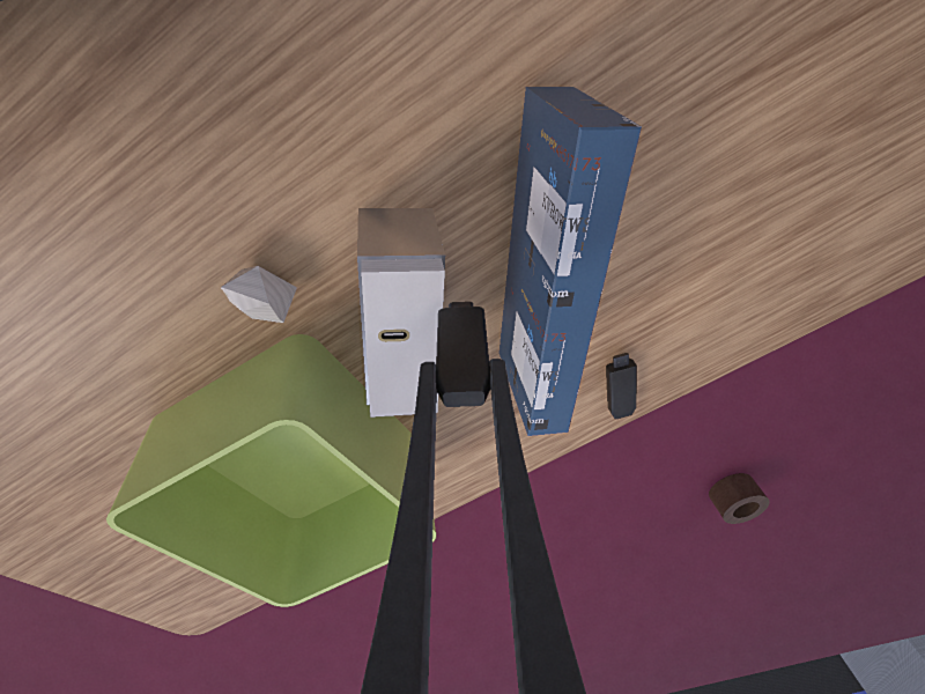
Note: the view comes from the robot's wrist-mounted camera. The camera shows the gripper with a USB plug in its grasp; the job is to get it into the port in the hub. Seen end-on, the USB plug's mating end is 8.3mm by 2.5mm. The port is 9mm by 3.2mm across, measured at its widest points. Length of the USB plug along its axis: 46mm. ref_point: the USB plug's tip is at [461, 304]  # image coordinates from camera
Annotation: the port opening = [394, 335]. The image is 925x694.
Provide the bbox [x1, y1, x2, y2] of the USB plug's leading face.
[448, 301, 473, 308]
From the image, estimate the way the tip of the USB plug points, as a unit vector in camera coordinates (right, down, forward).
[0.00, -0.61, 0.79]
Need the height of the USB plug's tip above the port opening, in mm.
1.8 mm
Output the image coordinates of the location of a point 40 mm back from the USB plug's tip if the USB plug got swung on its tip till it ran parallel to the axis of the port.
[483, 383]
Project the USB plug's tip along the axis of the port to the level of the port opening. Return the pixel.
[460, 301]
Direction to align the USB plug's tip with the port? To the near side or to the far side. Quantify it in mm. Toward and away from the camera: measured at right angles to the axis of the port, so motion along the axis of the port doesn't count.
Far side, 9.2 mm
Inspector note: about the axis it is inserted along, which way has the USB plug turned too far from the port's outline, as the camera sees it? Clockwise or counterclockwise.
counterclockwise
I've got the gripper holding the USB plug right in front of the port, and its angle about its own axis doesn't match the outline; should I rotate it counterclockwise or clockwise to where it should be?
Rotate it 6° clockwise.
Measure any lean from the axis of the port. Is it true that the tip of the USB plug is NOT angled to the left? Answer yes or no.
yes
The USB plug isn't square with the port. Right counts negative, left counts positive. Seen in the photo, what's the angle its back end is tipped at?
8°
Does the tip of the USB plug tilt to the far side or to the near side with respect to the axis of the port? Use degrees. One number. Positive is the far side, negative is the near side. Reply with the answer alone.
1
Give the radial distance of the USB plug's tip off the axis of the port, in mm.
26.1 mm
